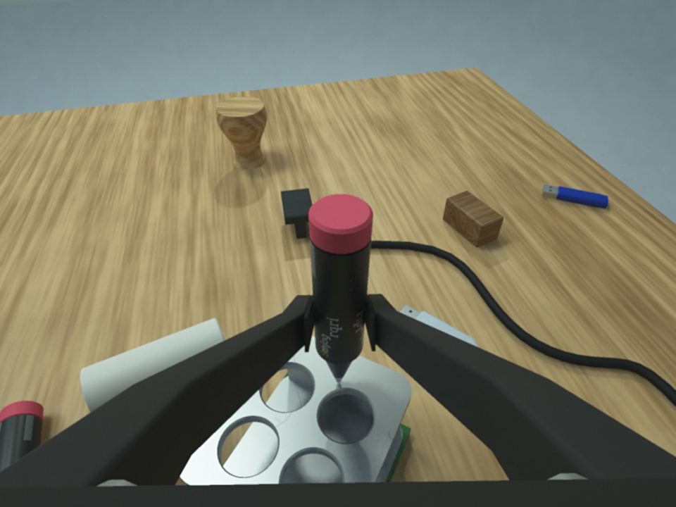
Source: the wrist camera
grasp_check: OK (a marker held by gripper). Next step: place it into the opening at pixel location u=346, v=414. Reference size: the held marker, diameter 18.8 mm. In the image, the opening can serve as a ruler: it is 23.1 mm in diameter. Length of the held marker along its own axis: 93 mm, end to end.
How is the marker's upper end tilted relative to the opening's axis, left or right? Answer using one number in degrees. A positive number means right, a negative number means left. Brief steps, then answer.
Lower end at (338, 380)
50 mm back along its center line: (339, 306)
If it were straight, that would be at (337, 307)
The difference has a component of 2.6 px right
At about 2.79 px/mm, that's 2.6 / 2.79 = 0.9 mm
Its upper end leans asin(0.9 / 50) = 1° that way, so its lower end points left
Answer: 1
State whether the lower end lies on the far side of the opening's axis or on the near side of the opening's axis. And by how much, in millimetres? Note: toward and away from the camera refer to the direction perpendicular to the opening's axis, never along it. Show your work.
Lower end at (338, 380), opening at (346, 414)
Gap along the axis ≈ 1.3 mm
Pushed straight in, it lands at (338, 382)
Its miss has a component of 32.2 px to the far side
Scale that way ≈ 2.17 px/mm
Offset = 32.2 / 2.17 = 14.8 mm
Answer: 14.8 mm to the far side
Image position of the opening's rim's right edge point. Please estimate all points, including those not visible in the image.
(373, 414)
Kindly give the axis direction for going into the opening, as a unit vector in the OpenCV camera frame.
[0.01, 0.73, 0.68]
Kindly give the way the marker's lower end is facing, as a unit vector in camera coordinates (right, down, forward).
[-0.01, 0.73, 0.68]
